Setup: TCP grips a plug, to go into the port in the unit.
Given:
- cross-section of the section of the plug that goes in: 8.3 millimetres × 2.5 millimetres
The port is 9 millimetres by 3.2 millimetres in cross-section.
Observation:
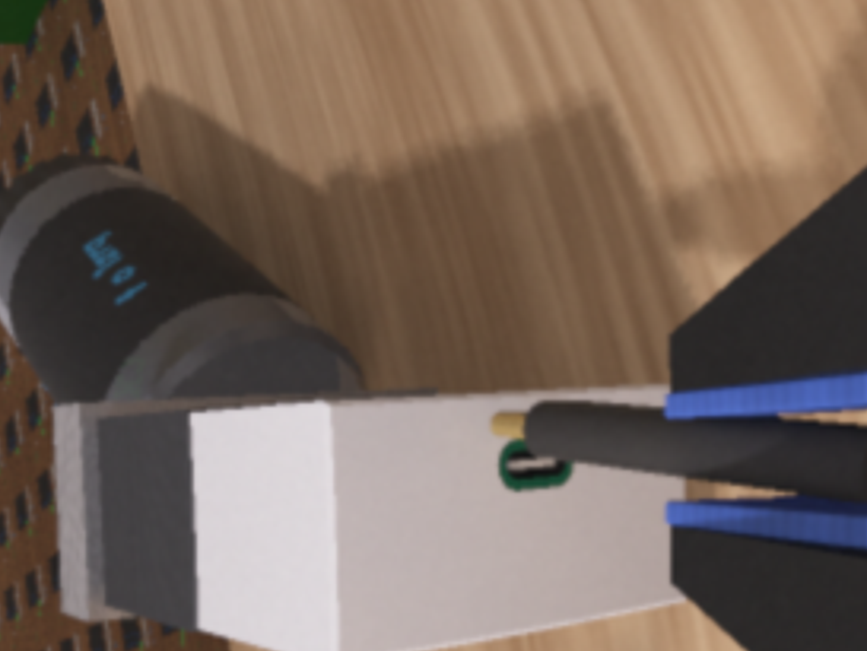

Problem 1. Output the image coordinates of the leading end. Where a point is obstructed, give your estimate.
[517, 423]
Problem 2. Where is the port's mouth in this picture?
[536, 463]
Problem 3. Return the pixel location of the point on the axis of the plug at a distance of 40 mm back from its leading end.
[822, 457]
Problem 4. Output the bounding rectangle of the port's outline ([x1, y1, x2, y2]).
[506, 447, 566, 480]
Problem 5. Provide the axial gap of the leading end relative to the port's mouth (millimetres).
1.5 mm
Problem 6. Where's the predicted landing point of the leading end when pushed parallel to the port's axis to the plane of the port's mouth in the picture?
[509, 424]
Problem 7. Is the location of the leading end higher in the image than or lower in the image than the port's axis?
Higher
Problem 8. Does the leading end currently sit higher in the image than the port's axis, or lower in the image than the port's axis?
Higher
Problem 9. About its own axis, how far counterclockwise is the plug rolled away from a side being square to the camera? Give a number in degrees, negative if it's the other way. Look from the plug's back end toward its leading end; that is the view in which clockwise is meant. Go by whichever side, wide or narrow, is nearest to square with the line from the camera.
+4.8
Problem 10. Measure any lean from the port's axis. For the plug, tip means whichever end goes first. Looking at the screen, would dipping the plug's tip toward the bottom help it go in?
Yes
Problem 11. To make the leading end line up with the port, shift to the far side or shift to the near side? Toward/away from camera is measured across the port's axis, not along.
Far side
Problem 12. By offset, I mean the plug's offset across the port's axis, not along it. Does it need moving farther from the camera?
Yes.
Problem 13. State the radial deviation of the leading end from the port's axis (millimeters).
5.8 mm
